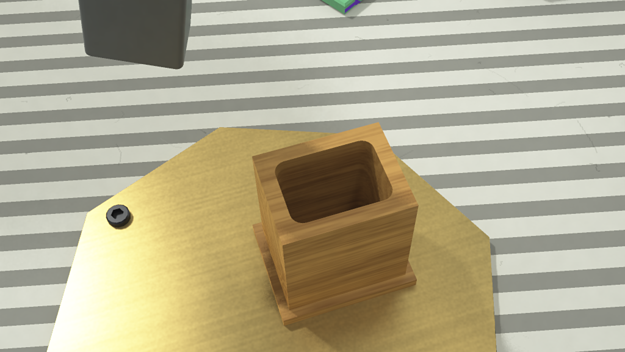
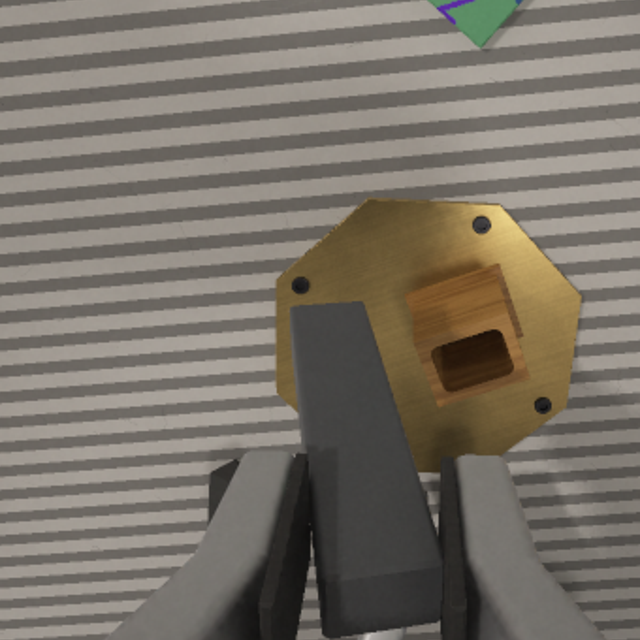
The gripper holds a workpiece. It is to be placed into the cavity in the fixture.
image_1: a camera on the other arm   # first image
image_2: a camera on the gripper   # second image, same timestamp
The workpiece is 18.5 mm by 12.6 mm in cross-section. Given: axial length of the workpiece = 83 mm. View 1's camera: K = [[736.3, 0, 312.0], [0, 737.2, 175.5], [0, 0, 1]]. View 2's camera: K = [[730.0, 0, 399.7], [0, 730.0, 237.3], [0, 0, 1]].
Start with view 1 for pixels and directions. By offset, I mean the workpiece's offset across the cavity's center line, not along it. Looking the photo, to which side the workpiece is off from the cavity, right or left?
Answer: Left
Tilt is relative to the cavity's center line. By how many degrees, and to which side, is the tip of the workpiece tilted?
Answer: 11° to the left
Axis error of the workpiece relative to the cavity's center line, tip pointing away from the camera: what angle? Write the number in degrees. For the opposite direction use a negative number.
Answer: 7
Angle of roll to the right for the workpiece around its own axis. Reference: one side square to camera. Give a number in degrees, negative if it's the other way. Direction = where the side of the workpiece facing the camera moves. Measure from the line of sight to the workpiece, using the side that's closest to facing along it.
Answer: -11
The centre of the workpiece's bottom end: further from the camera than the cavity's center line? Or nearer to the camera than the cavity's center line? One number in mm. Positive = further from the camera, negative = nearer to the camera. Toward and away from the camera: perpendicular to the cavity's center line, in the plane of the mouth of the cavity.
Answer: 27.4
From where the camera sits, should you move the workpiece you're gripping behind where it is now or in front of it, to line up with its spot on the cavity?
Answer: In front
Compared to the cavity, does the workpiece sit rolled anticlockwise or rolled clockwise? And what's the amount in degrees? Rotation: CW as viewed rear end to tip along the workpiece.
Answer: clockwise, 21°
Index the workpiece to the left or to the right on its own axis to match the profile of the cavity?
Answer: right
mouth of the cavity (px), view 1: [333, 180]
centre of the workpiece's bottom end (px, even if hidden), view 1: [139, 39]
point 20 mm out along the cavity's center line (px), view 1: [333, 117]
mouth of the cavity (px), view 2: [472, 361]
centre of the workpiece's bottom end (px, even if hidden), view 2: [327, 324]
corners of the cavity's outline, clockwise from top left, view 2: [428, 349], [500, 326], [516, 372], [445, 394]
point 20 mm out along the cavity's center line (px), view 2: [478, 398]
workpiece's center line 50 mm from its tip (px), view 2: [354, 455]
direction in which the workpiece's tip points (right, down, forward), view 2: [-0.19, -0.38, 0.90]
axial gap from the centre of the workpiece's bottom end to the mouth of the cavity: 18.6 mm
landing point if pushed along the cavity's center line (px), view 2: [334, 295]
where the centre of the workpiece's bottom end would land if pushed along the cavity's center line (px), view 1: [157, 101]
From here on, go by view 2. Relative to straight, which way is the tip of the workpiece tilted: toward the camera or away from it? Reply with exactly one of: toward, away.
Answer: toward
